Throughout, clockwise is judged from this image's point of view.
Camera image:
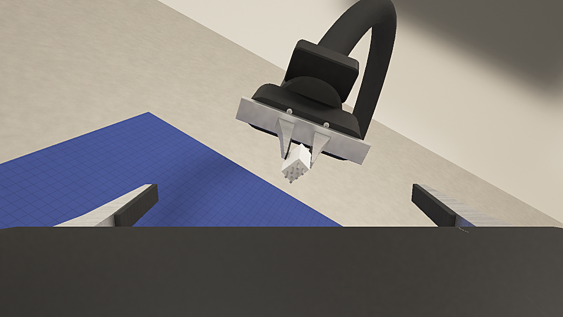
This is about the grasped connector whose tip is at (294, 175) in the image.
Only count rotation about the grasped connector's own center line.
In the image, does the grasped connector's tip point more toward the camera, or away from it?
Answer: toward
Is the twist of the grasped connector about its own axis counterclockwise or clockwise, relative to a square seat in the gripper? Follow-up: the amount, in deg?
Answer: clockwise, 29.8°
